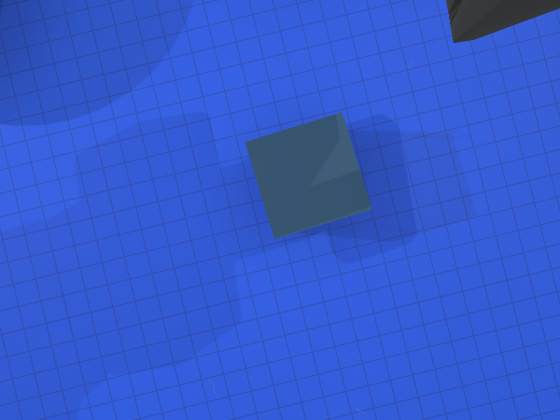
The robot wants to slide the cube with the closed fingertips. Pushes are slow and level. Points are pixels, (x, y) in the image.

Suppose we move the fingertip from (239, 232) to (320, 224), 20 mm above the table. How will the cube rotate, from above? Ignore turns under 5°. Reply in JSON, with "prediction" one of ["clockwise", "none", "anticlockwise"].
{"prediction": "anticlockwise"}
